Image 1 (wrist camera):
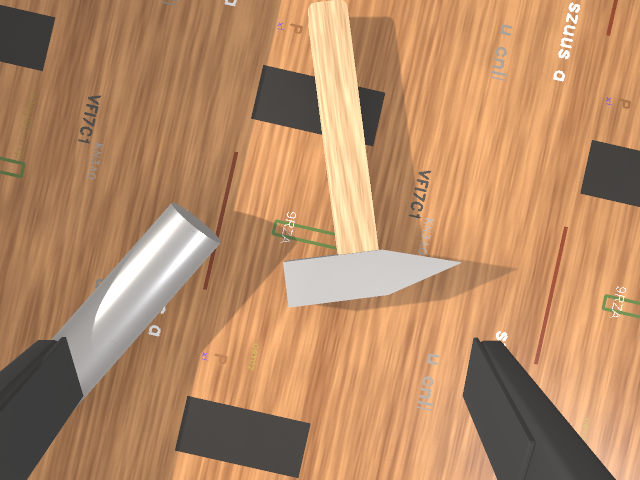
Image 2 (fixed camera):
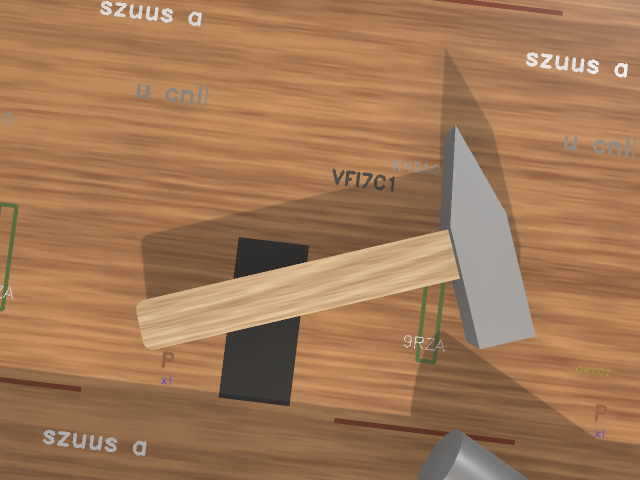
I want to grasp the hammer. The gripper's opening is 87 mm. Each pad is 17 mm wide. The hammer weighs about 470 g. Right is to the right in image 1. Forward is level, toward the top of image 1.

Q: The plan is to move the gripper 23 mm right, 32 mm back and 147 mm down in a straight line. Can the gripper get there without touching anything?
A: Yes
